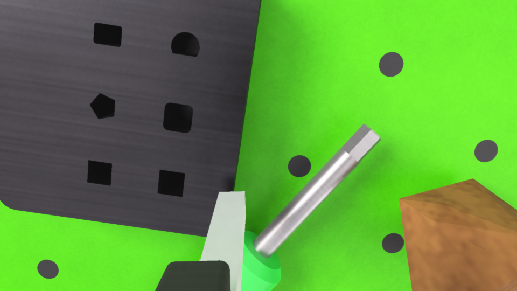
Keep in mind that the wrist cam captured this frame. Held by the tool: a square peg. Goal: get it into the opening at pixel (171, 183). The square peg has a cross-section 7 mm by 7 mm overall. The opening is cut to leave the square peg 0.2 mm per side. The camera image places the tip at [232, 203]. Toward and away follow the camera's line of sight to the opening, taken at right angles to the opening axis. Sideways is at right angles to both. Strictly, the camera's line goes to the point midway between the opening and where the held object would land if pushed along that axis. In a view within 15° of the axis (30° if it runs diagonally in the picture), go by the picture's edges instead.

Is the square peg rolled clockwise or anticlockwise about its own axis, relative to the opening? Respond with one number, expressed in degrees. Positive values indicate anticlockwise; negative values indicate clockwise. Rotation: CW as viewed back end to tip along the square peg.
10

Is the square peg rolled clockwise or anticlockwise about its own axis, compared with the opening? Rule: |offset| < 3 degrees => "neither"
anticlockwise

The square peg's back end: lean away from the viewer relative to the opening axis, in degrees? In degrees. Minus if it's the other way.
-1

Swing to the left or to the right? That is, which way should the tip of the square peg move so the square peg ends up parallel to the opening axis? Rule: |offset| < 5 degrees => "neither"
neither

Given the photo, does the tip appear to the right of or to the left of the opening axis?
right

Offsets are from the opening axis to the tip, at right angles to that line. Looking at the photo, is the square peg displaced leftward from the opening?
No

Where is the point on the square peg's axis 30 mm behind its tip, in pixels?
[223, 256]

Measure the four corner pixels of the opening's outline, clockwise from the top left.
[159, 169], [185, 173], [182, 197], [157, 193]

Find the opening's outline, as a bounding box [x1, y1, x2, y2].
[157, 169, 185, 197]

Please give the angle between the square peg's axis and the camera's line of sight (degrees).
21 degrees

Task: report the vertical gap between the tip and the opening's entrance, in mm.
6.3 mm

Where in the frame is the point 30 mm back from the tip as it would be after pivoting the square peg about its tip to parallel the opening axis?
[221, 259]

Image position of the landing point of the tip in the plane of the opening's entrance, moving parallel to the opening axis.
[234, 195]

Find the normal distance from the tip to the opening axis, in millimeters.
18.5 mm
